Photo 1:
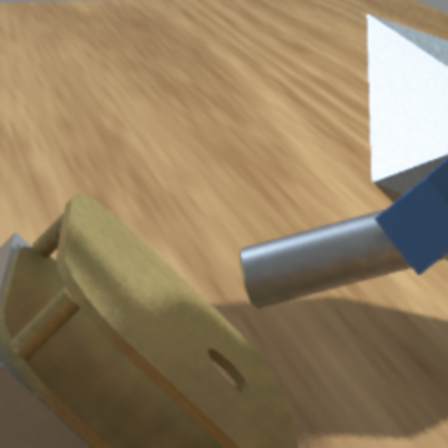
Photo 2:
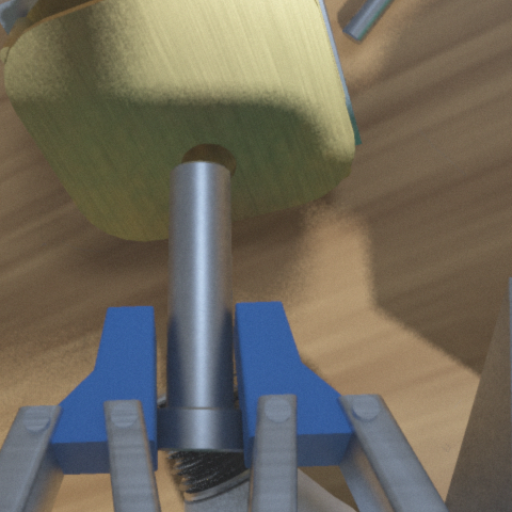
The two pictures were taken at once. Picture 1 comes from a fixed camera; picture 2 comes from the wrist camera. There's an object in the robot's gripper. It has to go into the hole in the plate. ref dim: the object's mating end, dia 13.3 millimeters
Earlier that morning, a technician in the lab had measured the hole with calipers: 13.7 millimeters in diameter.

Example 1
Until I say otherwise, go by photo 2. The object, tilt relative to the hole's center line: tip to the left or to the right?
left

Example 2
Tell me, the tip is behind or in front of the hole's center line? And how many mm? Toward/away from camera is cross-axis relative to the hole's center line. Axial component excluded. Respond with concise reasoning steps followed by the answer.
Photo 2: tip at [200, 171], hole at [208, 165]
Photo 1: tip at [247, 278], hole at [230, 372]
Let g be the gap along the axis, d the offset away from photo 2's camera, and s the offset to the right in photo 2
s ≈ -2.0 mm
In photo 2 it looks 1.3 mm out along the axis: 0.62 g + 0.79 d + 0.01 s = 1.3
In photo 1 it looks 16.0 mm out along the axis: 0.97 g - 0.02 d + 0.22 s = 16.0
Solving: g = 16.7 mm, d = -11.4 mm
Final answer: in front, 11.4 mm

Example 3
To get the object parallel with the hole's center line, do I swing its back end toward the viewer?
yes
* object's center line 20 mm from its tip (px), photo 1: [336, 254]
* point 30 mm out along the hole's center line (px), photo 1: [329, 274]
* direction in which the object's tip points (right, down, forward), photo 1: [-0.95, 0.28, 0.12]
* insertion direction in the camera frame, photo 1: [-0.71, 0.71, 0.04]
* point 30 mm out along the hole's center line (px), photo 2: [205, 251]
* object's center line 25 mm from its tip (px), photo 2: [199, 283]
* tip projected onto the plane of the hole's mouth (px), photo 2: [202, 127]
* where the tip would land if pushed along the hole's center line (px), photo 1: [192, 333]

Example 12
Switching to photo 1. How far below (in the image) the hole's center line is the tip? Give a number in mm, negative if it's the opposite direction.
-11.6

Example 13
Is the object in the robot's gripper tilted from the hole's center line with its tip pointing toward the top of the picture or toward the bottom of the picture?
up

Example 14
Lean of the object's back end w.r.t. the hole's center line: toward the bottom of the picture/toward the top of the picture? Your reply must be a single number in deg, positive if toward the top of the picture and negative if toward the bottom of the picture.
-29
